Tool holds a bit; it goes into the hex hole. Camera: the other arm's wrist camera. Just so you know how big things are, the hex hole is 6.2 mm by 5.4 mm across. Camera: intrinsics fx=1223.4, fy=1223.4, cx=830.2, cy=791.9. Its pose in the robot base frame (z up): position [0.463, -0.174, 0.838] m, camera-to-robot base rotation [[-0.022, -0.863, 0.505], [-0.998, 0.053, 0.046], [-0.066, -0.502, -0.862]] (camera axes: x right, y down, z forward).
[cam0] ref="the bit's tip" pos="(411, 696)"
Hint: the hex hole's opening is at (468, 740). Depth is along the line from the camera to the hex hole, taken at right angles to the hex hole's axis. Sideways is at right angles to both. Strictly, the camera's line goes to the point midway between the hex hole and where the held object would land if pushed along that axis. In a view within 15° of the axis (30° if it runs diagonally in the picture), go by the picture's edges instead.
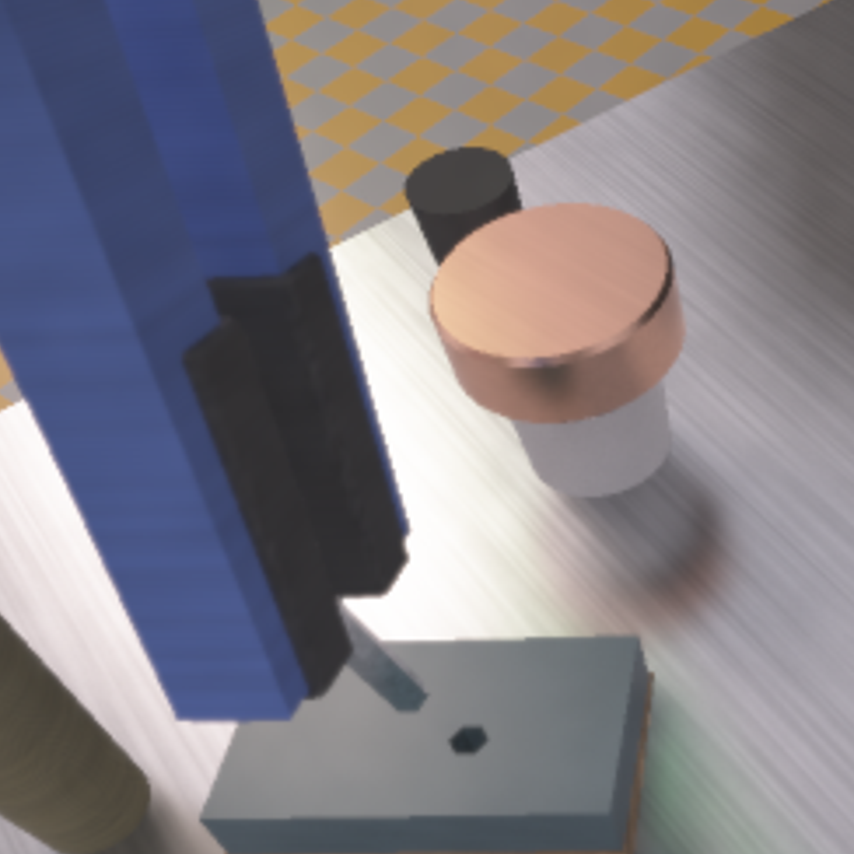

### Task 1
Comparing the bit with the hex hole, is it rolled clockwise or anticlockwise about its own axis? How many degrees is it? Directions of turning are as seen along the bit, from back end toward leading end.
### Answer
Can't tell exactly from this view: somewhere between 25° clockwise and 6° anticlockwise. I'd look again from closer, or from another side.
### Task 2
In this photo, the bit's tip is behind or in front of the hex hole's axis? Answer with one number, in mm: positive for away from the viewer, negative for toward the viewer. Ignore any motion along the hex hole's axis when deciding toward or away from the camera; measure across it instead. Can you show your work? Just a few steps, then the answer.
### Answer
Leading end at (411, 696), hex hole at (468, 740)
Gap along the axis ≈ 14.1 mm
Pushed straight in, it lands at (442, 757)
Its miss has a component of 5.2 px toward the viewer
Scale that way ≈ 4.91 px/mm
Offset = 5.2 / 4.91 = 1.1 mm
Answer: -1.1
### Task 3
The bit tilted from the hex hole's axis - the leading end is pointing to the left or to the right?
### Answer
right
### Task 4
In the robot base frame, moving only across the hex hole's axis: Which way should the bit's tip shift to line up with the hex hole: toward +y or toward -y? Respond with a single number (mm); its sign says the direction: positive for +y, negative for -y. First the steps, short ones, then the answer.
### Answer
Move to the right ≈ 4.5 mm, along [0.48, -0.87, -0.05]
Move away from the viewer ≈ 1.1 mm, along [0.87, 0.49, -0.09]
y: 4.5 × -0.87 + 1.1 × 0.49 = -3.4 mm
Answer: -3.4
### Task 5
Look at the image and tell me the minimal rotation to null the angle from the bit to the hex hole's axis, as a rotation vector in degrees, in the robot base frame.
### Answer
[1, 18, 0]
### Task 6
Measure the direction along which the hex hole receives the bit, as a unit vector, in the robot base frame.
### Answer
[-0.10, 0.00, -0.99]
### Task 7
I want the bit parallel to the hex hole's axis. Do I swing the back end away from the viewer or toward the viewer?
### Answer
away
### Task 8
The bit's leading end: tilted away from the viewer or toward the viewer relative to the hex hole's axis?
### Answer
away
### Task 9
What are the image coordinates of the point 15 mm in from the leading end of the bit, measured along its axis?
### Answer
(364, 652)
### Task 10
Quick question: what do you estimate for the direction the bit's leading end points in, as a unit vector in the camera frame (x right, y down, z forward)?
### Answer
[0.08, 0.31, 0.95]
